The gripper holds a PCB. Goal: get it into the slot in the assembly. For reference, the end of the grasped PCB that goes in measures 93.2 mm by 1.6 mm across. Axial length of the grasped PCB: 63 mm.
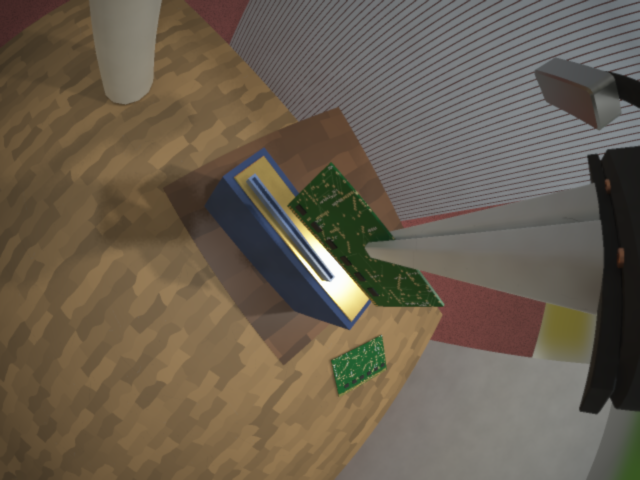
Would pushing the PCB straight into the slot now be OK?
Not yet. Swing the PCB's tail end 7° down in the image and 6° farther from the camera, pivoting on its leading end. Move the PCB 22.3 mm up in the image and 14.9 mm closer to the camera. Then guide it straight in.
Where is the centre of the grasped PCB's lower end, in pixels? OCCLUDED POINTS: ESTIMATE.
(334, 258)
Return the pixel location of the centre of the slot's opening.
(294, 230)
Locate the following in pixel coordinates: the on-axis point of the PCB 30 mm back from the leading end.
(358, 251)
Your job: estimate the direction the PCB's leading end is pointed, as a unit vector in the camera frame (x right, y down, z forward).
[-0.40, 0.20, 0.90]
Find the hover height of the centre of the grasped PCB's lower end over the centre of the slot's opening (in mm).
23.6 mm
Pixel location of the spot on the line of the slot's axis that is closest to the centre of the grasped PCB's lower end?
(310, 226)
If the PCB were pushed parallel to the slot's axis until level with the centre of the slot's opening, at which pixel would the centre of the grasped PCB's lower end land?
(316, 258)
